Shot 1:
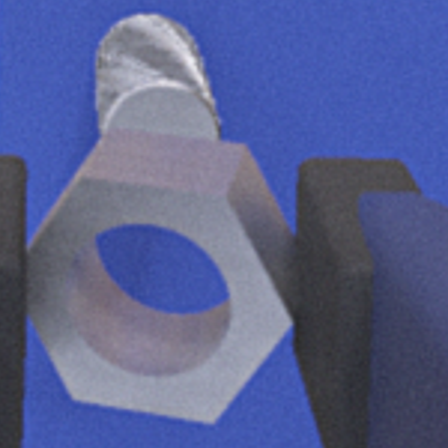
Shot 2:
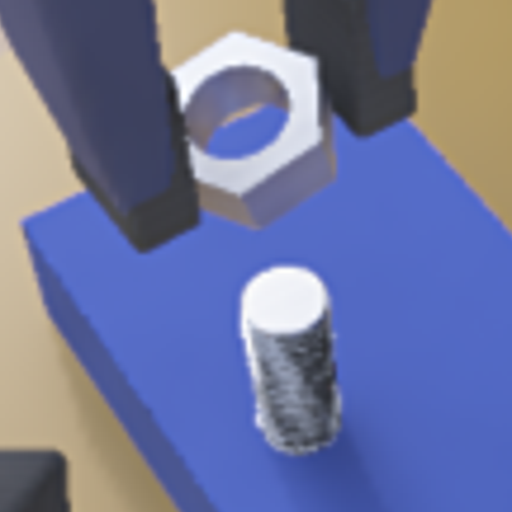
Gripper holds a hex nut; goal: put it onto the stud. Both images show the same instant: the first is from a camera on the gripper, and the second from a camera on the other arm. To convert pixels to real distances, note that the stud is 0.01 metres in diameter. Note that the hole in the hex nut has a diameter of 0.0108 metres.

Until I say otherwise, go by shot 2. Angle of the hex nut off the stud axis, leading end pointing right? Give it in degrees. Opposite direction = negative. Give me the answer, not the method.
10
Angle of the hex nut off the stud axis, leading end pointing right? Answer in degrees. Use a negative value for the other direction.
10
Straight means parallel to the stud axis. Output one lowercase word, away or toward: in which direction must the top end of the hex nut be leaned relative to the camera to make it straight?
away
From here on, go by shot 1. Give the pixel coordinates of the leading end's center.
(172, 242)
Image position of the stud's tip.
(161, 139)
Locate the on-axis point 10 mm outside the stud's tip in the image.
(168, 178)
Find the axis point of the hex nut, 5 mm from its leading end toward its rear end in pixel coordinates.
(158, 275)
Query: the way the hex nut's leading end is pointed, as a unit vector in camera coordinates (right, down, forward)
[0.28, -0.27, 0.92]
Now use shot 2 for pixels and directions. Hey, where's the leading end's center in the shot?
(257, 152)
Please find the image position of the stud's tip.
(284, 299)
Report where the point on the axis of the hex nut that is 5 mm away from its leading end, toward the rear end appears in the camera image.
(245, 128)
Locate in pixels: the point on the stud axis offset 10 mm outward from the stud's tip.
(276, 242)
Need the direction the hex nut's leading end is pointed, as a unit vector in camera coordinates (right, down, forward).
[0.14, 0.46, 0.88]
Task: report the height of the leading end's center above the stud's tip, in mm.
24.8
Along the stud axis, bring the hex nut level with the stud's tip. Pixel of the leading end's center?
(278, 300)
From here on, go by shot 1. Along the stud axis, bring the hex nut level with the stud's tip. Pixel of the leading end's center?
(154, 136)
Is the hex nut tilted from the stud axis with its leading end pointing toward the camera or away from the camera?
toward
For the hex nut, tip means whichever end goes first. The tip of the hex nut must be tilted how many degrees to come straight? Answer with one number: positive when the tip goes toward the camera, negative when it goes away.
-4°
